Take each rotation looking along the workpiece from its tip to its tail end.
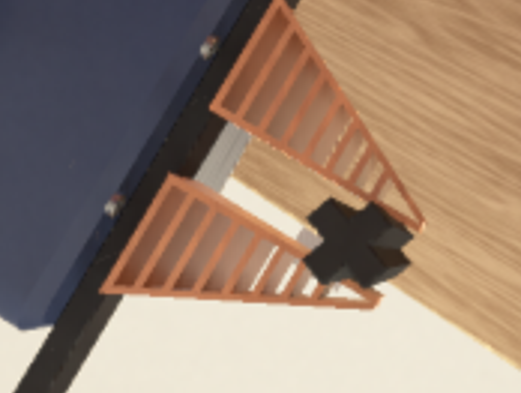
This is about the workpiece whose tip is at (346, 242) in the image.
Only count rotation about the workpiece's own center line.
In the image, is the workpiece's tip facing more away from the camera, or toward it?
toward

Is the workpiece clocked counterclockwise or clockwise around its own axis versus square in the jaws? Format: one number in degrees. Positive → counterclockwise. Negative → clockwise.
-19.8

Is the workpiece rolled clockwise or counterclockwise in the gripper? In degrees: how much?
clockwise, 19.8 degrees
